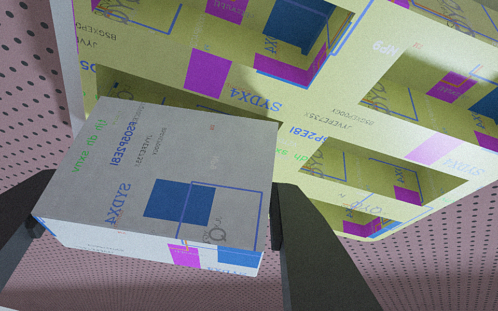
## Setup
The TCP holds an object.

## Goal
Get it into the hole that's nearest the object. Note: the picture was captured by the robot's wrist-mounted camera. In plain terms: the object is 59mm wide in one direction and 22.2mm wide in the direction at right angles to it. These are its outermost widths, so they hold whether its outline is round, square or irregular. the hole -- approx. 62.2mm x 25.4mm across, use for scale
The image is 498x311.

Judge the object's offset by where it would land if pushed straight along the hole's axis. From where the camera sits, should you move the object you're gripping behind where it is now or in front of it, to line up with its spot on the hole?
In front
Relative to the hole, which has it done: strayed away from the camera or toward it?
away
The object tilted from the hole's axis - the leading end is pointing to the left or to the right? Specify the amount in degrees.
right, 2°
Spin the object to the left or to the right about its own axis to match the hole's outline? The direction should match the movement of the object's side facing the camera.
right
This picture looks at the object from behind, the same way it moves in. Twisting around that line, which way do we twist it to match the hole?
Clockwise.
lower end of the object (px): (192, 130)
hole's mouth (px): (188, 118)
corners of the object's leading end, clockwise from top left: (103, 96), (277, 122), (269, 159), (119, 136)
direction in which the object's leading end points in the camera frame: [0.13, -0.79, 0.60]
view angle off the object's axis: 52°
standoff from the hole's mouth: 2.8 mm
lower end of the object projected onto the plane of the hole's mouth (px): (193, 124)
